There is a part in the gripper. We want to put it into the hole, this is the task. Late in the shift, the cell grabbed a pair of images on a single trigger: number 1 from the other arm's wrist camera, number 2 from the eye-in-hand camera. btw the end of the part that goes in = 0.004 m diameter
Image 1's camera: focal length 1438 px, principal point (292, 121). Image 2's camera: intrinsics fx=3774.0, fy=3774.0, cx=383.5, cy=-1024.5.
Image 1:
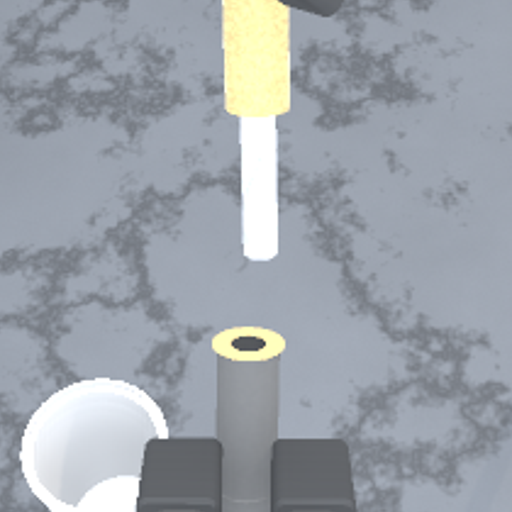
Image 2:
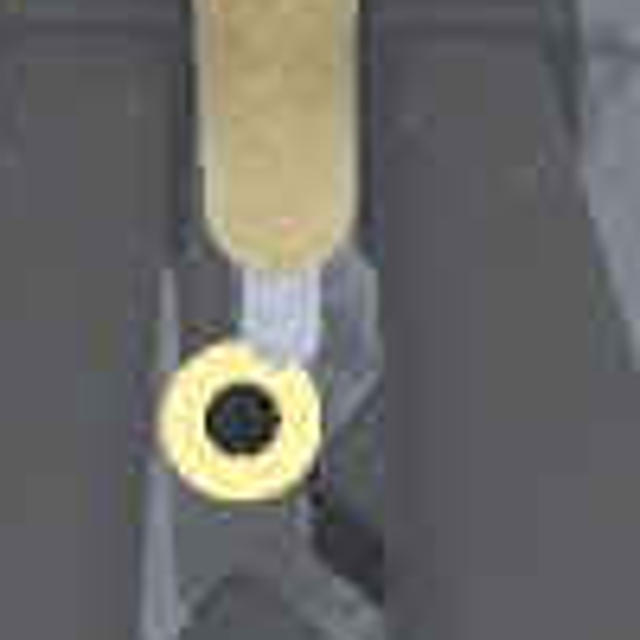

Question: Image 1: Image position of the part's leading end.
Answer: (260, 256)

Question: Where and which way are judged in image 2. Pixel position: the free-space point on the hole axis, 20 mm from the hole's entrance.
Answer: (246, 276)

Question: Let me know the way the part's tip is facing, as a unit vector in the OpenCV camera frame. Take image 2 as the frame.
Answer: [-0.01, 0.64, 0.77]

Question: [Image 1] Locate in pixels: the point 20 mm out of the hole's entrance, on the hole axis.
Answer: (250, 186)

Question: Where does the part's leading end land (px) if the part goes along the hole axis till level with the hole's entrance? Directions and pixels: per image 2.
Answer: (278, 419)

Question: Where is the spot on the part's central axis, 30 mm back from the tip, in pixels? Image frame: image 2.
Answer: (277, 101)

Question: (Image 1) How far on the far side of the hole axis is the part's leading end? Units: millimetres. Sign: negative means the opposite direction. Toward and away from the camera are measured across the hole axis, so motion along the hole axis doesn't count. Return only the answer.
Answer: -2

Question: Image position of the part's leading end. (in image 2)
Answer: (282, 335)

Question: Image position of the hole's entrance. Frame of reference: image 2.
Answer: (242, 420)

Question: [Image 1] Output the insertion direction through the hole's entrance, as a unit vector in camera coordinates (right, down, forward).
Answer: [-0.02, 0.95, 0.31]

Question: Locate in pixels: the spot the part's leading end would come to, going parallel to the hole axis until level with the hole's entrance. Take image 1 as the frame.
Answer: (259, 349)

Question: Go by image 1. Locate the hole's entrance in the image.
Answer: (248, 343)

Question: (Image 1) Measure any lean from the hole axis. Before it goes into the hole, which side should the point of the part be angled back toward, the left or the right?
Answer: It should be angled back toward the left.

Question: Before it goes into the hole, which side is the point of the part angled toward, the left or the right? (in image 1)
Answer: It's angled toward the right.

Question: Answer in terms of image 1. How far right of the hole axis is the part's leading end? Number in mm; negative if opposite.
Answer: 1

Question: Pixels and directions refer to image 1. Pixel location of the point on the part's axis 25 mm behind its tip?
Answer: (256, 46)

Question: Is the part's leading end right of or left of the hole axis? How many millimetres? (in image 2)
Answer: Right, 2 mm

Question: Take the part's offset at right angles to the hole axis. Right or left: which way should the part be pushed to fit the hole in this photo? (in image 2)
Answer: It should be pushed to the left.

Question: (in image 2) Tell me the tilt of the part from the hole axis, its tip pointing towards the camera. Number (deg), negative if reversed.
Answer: -1

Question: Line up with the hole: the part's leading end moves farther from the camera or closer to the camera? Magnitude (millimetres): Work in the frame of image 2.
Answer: 0 mm
